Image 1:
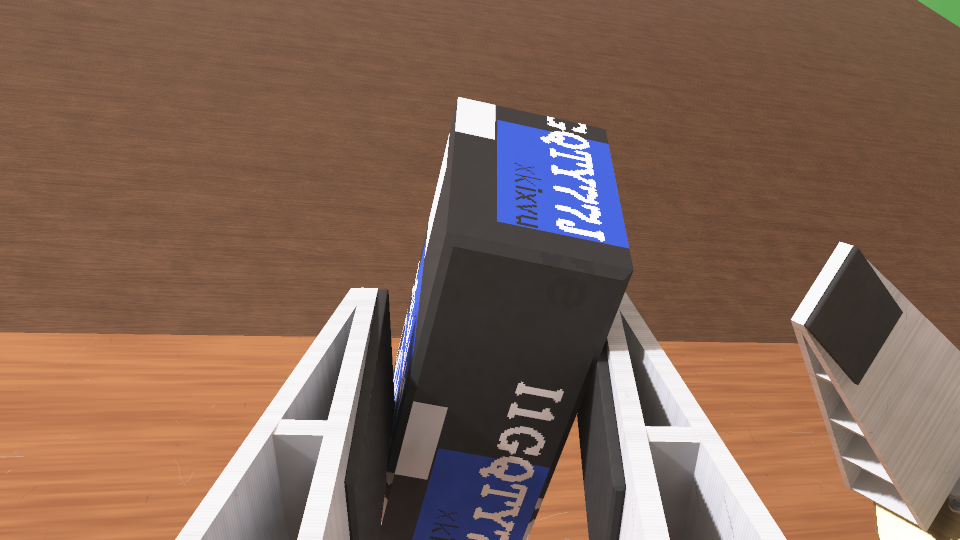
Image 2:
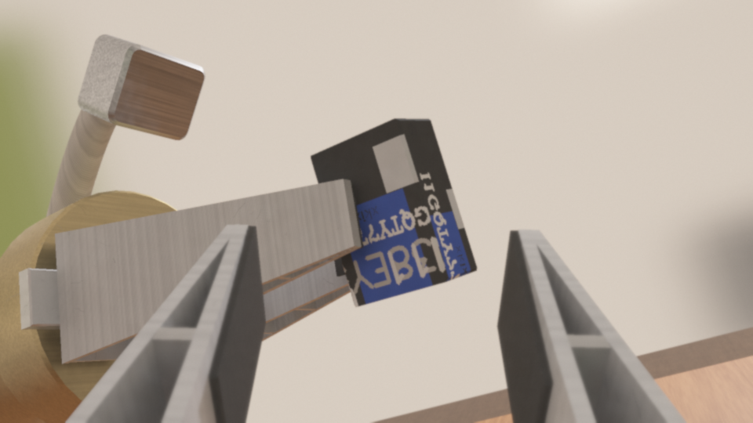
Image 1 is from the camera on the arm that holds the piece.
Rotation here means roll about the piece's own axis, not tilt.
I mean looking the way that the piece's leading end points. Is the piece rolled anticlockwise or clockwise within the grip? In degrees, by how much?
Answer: Clockwise, 12.5°
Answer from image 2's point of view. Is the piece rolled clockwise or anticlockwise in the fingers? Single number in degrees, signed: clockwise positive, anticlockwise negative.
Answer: -12.5
